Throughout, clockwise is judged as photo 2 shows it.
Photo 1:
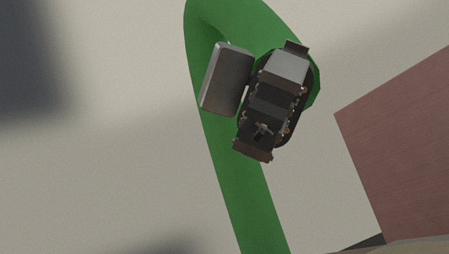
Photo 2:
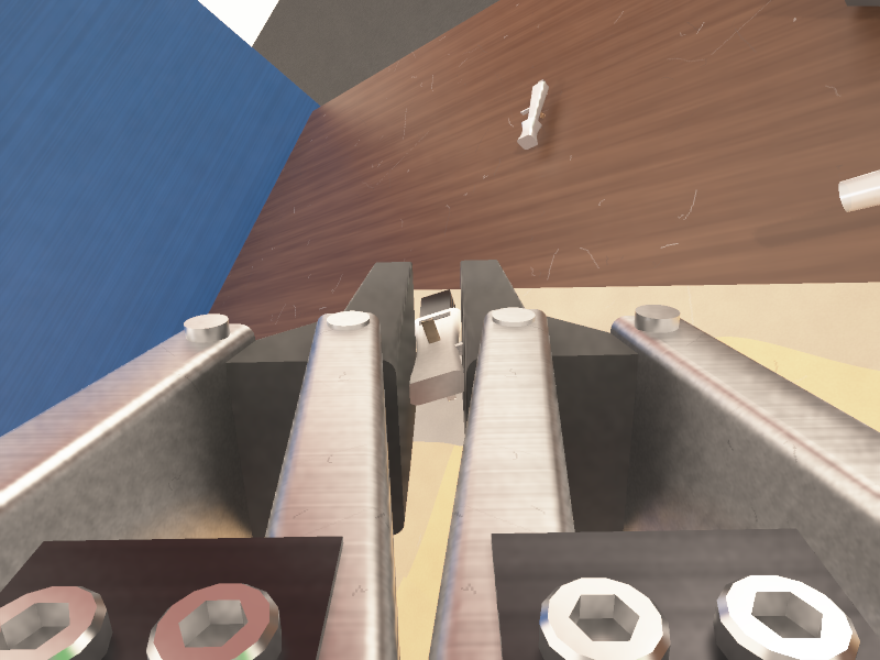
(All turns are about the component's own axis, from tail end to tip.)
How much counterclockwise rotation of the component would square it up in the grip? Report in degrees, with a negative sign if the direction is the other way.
-17
